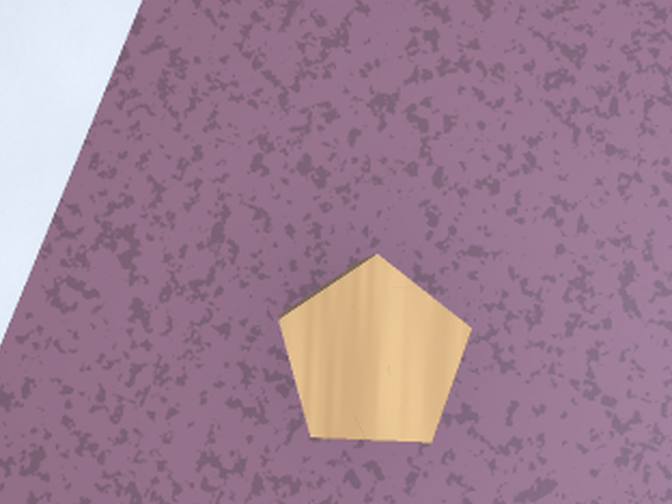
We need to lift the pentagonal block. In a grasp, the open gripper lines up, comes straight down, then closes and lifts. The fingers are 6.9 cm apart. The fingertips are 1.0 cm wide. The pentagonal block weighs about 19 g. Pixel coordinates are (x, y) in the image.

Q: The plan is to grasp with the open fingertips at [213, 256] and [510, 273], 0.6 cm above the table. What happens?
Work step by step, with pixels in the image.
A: Way in: clear.
The fingers overlap it by 2.5 cm from their tips.
They meet a corner or a slope.
That's too steep for friction to hold.
Answer: It slips out as the fingers close.
